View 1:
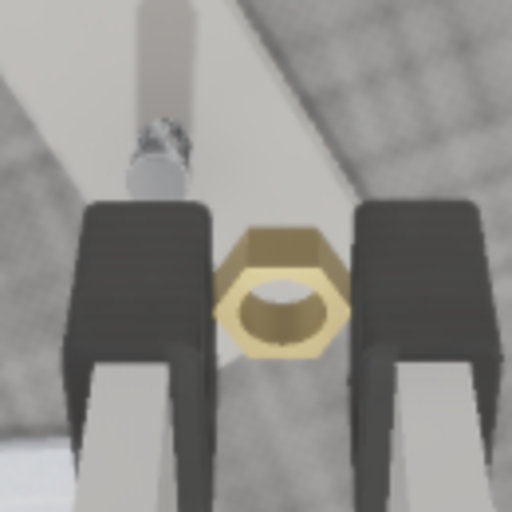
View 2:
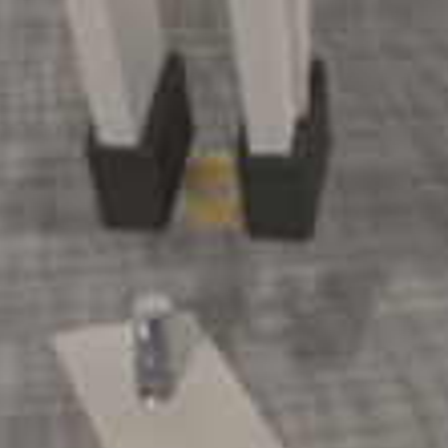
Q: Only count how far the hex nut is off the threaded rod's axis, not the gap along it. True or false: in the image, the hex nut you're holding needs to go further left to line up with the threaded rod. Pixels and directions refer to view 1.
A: True

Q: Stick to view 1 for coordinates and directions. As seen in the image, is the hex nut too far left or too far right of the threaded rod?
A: Too far right

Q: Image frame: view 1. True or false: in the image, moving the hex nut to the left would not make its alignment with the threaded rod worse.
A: True

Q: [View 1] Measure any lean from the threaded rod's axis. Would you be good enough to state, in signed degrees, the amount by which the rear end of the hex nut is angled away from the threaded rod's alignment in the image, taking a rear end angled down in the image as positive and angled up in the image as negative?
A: +24°

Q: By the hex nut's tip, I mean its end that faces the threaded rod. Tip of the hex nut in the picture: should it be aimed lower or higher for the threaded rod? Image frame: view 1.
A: lower

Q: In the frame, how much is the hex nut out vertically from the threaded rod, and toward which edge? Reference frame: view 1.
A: 3 mm, toward the bottom edge

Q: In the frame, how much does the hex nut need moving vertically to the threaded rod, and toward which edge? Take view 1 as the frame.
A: 3 mm, toward the top edge

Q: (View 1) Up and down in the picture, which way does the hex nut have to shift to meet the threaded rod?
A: Up
